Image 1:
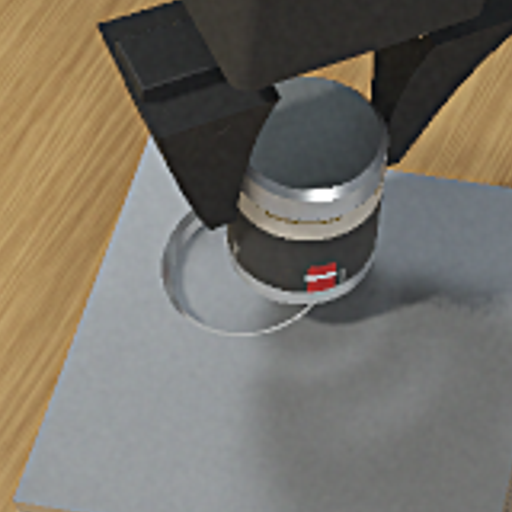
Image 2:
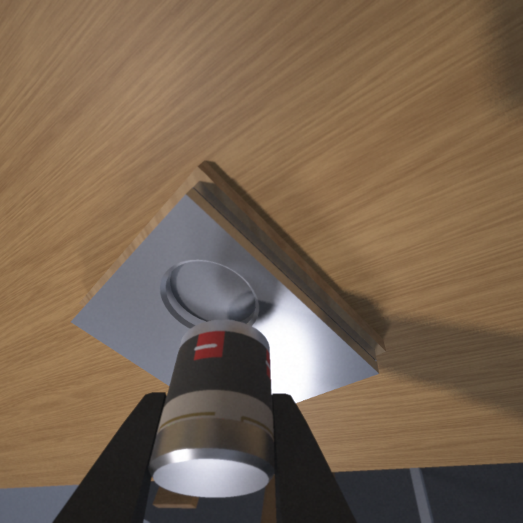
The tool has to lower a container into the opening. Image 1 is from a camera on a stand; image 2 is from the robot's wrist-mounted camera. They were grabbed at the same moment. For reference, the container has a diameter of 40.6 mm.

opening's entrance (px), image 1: x=248, y=259
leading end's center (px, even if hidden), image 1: x=300, y=246
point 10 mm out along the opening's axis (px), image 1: x=243, y=240
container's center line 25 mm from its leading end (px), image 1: x=305, y=192
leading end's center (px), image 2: x=226, y=346
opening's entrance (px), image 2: x=208, y=302
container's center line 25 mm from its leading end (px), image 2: x=220, y=399
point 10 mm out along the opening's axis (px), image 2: x=201, y=317
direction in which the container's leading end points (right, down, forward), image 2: [-0.01, -0.61, 0.79]
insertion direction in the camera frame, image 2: [0.17, -0.56, 0.81]
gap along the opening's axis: 13.7 mm
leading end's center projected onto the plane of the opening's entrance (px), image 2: x=233, y=324
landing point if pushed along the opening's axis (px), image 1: x=307, y=271
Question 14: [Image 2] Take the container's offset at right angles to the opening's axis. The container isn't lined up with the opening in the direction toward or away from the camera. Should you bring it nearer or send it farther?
Nearer
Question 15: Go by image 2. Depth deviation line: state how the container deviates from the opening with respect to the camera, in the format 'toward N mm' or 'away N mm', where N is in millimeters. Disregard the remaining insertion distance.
away 8.3 mm
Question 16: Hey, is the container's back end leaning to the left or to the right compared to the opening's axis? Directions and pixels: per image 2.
right
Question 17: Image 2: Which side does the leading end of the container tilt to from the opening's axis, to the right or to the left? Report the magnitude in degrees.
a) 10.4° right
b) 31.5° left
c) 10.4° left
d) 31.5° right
c
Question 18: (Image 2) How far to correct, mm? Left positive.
15.2 mm
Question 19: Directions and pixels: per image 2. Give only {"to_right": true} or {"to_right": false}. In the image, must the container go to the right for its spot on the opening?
{"to_right": false}
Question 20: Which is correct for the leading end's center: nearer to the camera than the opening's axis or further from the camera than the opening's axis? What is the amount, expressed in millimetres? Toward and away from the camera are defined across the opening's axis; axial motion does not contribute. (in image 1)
nearer, 9.2 mm
